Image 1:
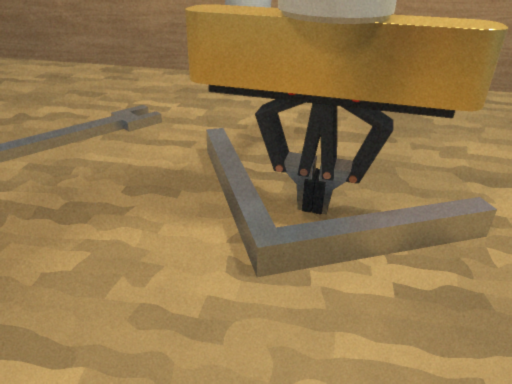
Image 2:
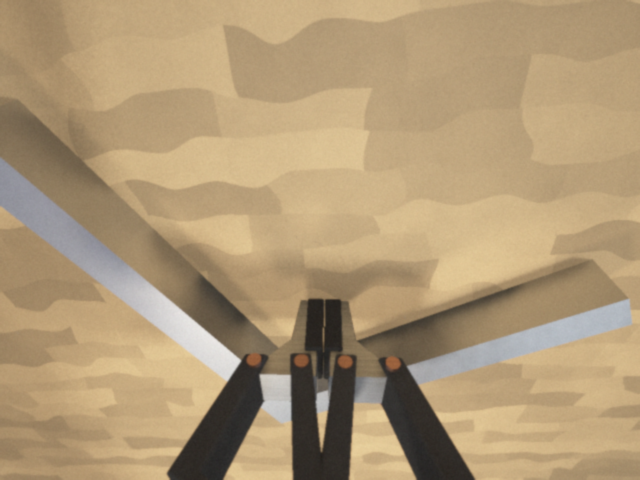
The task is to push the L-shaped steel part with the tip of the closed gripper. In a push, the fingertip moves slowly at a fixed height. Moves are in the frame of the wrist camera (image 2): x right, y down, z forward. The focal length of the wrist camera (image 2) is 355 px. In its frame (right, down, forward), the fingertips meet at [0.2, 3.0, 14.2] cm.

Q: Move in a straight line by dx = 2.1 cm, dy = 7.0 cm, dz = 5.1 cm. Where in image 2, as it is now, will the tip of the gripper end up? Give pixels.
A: [361, 422]

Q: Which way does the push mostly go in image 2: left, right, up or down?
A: down

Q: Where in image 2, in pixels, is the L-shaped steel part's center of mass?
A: [302, 323]

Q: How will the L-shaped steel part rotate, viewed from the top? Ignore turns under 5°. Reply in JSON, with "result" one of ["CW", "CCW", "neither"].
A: {"result": "CW"}

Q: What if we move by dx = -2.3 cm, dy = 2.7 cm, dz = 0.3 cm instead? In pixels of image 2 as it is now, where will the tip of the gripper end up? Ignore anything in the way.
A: [267, 377]

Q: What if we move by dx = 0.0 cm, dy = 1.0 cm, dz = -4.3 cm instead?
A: [326, 382]
